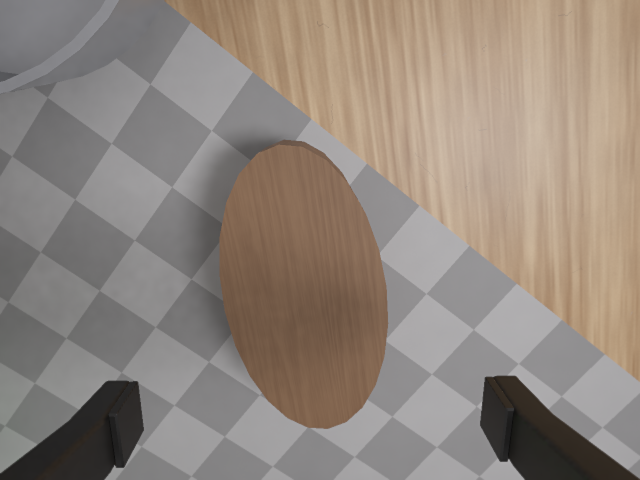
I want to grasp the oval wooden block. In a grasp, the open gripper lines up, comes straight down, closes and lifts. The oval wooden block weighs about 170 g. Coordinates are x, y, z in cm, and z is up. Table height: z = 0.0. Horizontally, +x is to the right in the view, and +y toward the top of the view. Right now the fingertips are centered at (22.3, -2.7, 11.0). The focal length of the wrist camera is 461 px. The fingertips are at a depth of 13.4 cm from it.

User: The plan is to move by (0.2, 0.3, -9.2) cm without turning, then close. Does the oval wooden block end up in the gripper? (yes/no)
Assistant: yes

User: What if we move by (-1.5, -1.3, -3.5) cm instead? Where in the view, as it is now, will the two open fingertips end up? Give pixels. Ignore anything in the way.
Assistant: (138, 378) and (404, 375)

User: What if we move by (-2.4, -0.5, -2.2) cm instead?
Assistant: (95, 378) and (388, 374)
